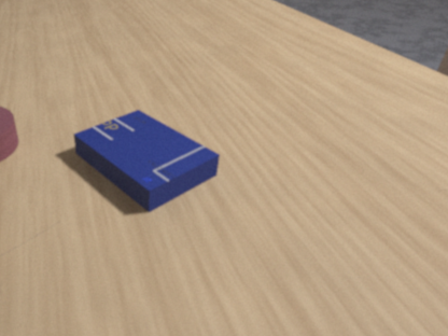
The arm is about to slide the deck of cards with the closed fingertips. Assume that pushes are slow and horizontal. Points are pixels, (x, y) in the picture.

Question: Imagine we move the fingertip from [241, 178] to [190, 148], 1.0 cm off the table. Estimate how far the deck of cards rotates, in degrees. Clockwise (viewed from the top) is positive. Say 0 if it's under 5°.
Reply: -21
